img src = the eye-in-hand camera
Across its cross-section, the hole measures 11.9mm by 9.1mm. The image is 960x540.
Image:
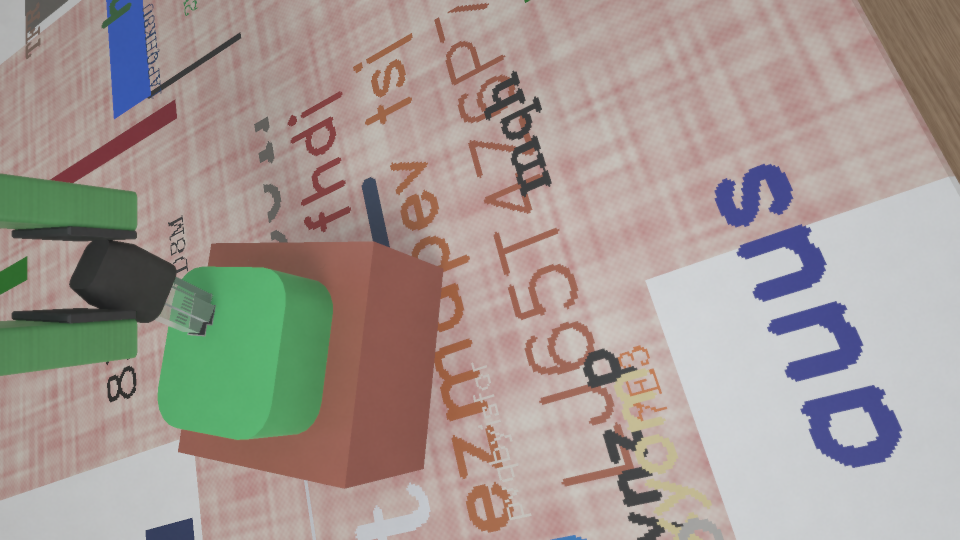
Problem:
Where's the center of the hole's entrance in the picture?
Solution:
(199, 314)
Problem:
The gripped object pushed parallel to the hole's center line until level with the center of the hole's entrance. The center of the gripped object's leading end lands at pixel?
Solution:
(203, 314)
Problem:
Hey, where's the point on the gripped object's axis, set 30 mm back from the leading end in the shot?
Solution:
(103, 270)
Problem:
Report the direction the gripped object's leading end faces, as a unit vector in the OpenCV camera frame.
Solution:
[0.39, 0.41, 0.82]
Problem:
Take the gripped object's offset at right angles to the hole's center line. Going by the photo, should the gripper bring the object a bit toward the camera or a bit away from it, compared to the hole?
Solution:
A bit away from the camera, 1.5 mm.
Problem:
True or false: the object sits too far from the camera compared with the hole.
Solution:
False
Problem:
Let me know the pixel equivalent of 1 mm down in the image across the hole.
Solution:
3.4
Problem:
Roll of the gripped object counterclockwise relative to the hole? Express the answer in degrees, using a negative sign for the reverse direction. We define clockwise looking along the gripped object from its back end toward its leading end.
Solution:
1
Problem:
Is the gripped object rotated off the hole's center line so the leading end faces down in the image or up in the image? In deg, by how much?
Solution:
down, 14°
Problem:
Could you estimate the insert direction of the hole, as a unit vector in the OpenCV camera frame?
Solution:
[0.42, 0.17, 0.89]
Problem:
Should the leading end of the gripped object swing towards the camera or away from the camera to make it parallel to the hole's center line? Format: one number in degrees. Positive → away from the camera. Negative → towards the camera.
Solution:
1
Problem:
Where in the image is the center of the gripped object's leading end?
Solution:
(198, 313)
